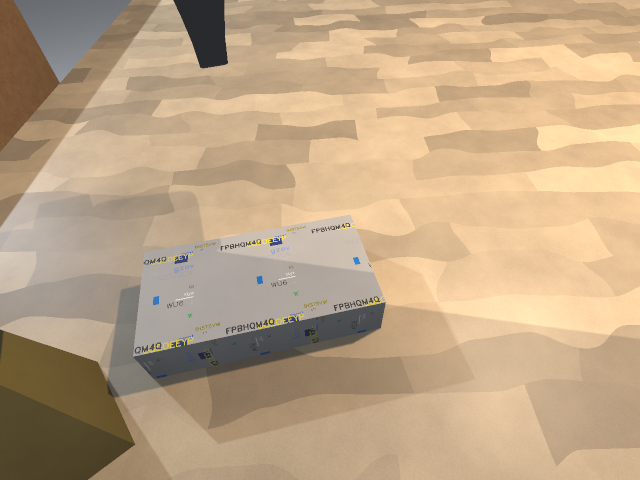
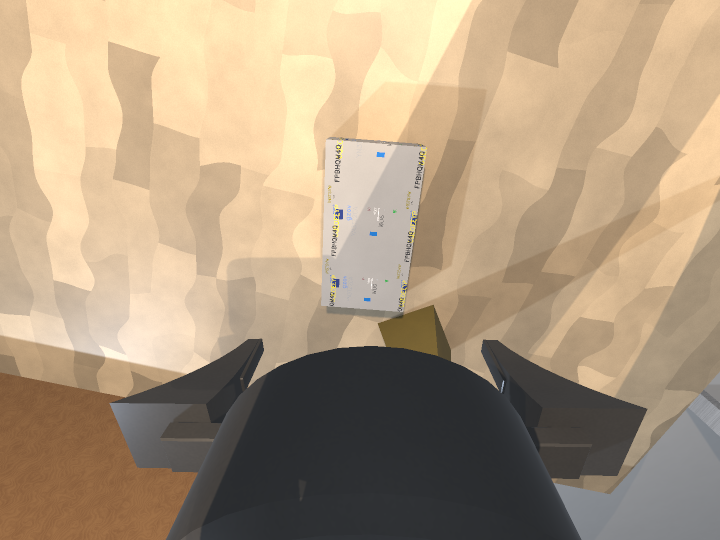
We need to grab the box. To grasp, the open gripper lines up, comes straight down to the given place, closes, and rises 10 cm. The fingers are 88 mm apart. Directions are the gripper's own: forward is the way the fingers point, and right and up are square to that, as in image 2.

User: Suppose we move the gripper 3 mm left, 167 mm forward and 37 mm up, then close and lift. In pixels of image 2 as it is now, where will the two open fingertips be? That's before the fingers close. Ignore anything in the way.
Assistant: [313, 179] and [422, 178]

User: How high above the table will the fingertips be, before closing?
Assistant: 8 mm

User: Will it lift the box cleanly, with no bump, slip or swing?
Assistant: Yes.
